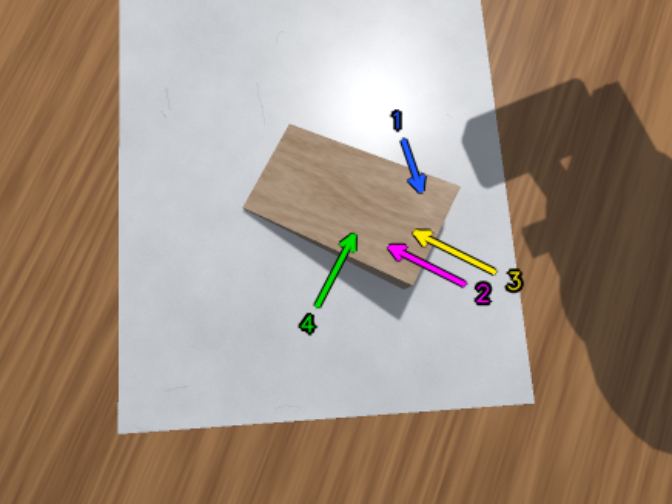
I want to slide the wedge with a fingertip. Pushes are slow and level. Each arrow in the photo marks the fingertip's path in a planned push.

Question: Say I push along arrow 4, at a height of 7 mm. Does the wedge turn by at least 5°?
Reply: No
